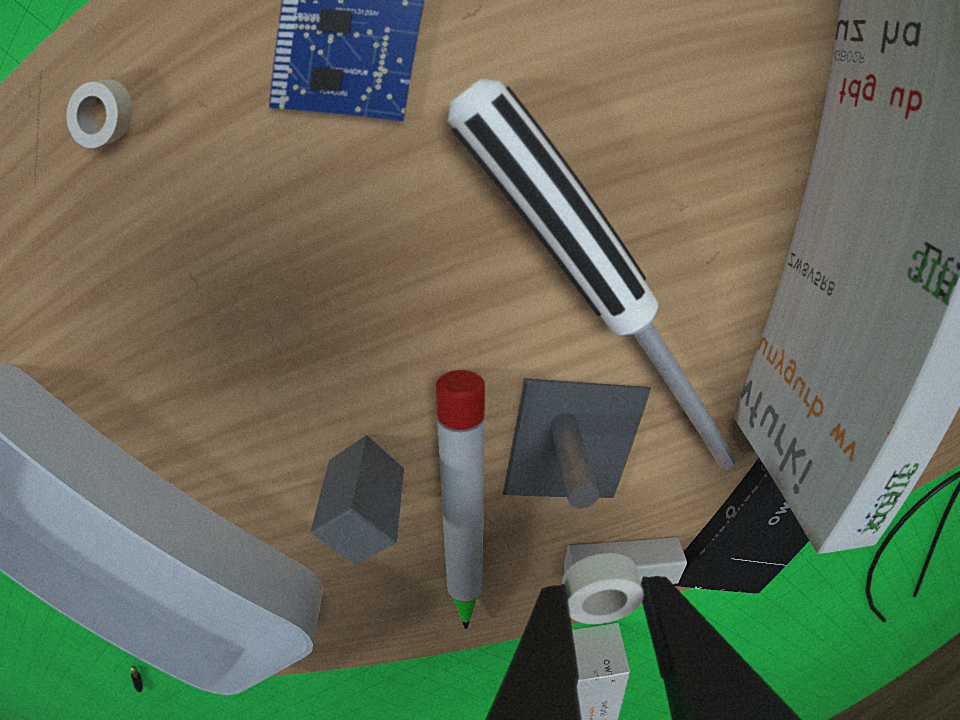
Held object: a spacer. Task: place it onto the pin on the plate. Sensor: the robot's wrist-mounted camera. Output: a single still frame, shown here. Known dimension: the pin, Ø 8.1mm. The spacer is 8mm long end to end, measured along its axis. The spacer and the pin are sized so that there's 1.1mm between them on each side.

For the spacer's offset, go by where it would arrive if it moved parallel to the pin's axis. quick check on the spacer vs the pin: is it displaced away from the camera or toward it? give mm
away from the camera, 2.7 mm
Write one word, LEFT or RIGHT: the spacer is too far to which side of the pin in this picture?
LEFT
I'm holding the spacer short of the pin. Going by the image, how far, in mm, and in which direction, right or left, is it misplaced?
0.8 mm, left
